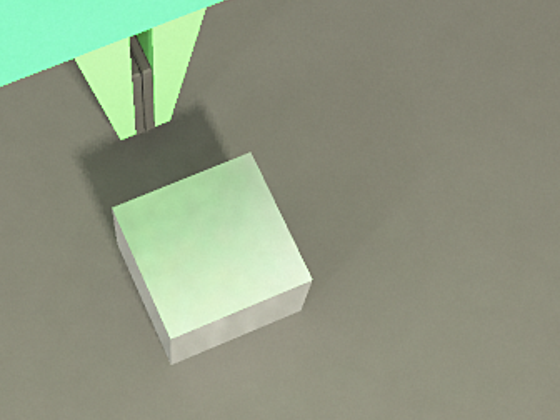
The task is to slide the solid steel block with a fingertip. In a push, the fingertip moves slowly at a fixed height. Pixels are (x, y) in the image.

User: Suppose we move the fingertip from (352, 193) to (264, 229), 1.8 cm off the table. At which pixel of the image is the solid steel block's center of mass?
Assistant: (210, 261)

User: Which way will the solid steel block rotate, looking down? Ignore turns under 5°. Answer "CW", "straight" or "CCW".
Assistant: straight
